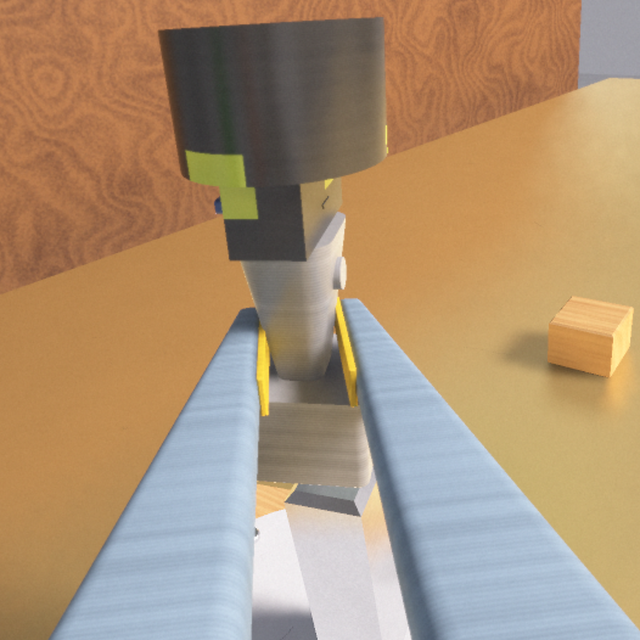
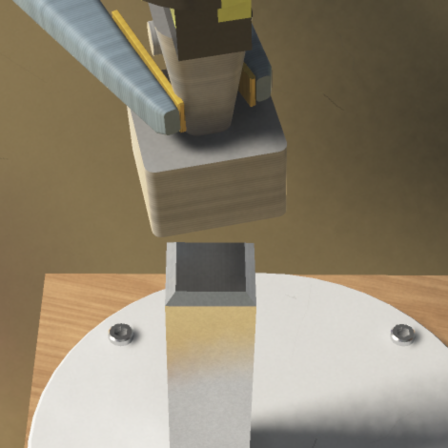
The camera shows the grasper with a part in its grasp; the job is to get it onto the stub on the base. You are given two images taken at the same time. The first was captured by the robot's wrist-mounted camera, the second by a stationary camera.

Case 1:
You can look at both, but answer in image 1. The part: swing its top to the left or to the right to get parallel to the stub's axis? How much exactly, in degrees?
left, 5 degrees
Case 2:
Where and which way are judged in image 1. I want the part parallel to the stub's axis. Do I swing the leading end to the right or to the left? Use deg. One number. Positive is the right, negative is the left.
5
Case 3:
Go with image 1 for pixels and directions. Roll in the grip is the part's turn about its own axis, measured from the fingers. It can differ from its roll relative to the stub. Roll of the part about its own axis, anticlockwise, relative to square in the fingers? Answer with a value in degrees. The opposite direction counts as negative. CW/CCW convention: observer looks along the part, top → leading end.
-15
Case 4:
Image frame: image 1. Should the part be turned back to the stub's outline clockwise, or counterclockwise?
clockwise
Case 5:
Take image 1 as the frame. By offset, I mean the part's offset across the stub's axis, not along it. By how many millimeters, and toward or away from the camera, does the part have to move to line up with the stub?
7.0 mm away from the camera.
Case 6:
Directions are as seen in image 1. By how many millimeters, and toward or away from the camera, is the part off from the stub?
7.0 mm toward the camera.
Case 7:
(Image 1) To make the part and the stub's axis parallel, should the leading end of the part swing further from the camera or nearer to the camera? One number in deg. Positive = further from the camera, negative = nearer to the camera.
3
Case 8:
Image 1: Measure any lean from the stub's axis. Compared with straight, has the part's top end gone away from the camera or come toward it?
Away
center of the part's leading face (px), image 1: [312, 441]
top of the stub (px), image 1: [335, 472]
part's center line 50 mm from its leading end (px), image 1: [289, 186]
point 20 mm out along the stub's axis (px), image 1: [321, 398]
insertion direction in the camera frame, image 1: [0.13, 0.87, 0.48]
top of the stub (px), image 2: [210, 266]
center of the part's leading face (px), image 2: [208, 179]
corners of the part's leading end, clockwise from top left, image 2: [131, 143], [258, 122], [288, 216], [153, 240]
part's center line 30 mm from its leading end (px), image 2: [200, 55]
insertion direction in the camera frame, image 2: [-0.06, 0.66, 0.75]
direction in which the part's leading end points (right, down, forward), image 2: [-0.01, 0.59, 0.81]
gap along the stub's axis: 15.6 mm
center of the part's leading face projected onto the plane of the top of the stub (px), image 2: [207, 238]
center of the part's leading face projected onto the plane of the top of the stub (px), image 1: [324, 499]
